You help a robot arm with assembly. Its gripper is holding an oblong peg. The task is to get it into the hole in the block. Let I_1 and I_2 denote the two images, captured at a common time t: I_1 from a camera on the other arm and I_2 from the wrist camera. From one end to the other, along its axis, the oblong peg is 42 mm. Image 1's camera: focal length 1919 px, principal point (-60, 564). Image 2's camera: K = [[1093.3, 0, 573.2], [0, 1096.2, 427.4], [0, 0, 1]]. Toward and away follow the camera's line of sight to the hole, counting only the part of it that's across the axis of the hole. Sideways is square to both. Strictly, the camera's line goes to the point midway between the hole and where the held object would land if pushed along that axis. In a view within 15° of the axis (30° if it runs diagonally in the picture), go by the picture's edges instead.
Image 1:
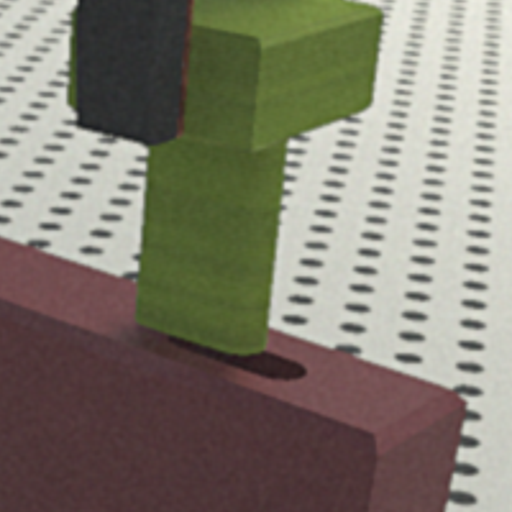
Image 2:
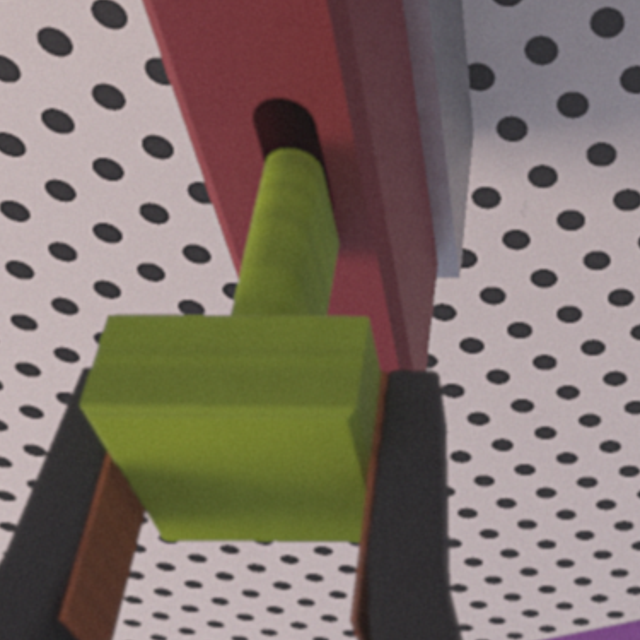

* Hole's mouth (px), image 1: (236, 354)
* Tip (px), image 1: (199, 331)
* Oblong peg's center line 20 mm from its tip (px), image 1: (213, 182)
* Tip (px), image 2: (303, 207)
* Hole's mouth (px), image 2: (295, 163)
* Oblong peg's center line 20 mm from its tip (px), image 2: (279, 326)
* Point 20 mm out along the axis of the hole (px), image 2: (267, 278)
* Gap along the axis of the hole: 1 mm
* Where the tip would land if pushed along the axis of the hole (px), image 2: (305, 199)
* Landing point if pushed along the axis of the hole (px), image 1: (198, 341)

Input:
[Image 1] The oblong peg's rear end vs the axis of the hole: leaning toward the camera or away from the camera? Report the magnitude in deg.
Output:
Away, 1°

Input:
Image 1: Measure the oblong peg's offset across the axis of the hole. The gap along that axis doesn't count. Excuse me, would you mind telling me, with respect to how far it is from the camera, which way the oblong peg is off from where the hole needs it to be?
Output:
Too far from the camera

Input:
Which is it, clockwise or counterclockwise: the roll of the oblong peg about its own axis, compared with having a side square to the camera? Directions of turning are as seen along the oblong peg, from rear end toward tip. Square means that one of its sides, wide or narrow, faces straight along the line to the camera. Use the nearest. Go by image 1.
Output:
Clockwise

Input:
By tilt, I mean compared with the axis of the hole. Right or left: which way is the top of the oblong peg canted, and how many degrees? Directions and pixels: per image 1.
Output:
Left, 2 degrees

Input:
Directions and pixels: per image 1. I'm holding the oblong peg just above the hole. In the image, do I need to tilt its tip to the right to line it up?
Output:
No

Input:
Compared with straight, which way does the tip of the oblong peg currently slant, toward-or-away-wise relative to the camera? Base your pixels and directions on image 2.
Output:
Toward the camera

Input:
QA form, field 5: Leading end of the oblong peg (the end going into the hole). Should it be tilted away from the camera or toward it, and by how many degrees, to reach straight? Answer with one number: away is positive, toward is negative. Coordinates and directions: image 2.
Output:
2°
